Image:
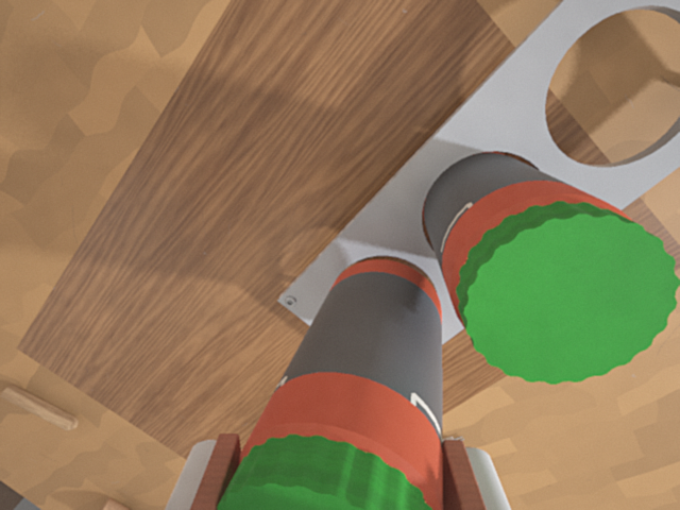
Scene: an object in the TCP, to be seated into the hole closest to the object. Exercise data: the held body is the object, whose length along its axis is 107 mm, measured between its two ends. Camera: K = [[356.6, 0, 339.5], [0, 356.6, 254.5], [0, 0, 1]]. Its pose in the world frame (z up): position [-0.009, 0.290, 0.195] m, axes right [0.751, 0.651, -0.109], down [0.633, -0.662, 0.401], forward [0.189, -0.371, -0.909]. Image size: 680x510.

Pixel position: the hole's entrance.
(382, 304)

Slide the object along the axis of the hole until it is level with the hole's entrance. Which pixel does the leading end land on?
(383, 289)

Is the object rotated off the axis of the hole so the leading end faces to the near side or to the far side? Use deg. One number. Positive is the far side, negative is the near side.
-1

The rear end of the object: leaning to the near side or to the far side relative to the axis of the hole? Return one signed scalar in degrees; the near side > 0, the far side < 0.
-1

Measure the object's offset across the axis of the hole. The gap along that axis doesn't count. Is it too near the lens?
Yes

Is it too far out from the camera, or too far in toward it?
Too far in toward the camera, 9 mm.

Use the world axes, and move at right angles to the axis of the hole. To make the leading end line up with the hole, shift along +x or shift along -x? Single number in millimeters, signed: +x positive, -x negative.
6

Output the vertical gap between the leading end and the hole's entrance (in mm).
19

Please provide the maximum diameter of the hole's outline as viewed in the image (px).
108

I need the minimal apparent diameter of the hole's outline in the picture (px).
92

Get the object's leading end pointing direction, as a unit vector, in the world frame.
[0.09, 0.11, -0.99]

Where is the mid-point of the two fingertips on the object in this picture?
(340, 460)

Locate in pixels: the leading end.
(383, 308)

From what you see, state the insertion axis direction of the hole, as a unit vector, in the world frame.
[0.00, 0.00, -1.00]

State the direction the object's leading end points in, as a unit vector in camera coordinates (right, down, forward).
[0.25, -0.41, 0.88]

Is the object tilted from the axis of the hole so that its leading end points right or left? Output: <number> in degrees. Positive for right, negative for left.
8

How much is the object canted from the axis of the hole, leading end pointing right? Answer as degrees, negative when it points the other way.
8

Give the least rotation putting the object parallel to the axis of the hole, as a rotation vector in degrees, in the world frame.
[-6, 5, 0]
